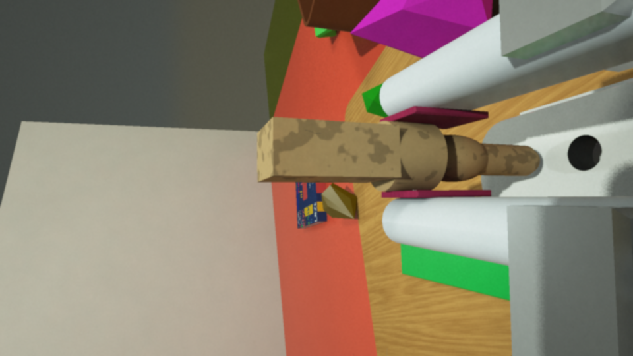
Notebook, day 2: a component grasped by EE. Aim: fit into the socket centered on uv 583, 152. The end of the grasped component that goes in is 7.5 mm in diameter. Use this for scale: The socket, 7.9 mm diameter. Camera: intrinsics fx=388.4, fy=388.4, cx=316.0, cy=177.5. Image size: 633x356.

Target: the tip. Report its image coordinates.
(530, 161)
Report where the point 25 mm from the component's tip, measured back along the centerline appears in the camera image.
(444, 158)
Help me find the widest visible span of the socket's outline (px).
37
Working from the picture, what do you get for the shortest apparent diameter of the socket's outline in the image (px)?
34
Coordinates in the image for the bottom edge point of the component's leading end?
(529, 172)
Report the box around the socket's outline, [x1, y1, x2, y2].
[567, 134, 601, 171]
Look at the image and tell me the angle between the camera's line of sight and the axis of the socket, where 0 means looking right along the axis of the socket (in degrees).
38.5
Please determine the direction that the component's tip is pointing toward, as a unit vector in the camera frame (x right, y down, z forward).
[0.94, 0.01, 0.33]
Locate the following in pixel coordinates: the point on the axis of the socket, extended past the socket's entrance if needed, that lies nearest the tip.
(574, 152)
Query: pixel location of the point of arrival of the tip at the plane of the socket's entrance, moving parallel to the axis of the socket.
(539, 161)
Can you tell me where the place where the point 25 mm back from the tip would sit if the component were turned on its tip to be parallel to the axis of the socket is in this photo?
(442, 158)
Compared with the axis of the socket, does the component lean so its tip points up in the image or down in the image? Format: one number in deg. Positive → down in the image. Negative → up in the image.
0.3
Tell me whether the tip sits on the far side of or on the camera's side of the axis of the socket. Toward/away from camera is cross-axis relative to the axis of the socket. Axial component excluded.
Far side
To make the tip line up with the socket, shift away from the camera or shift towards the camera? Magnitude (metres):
0.0115 m towards
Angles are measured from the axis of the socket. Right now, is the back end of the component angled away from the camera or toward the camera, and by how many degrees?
Toward the camera, 2.1 degrees
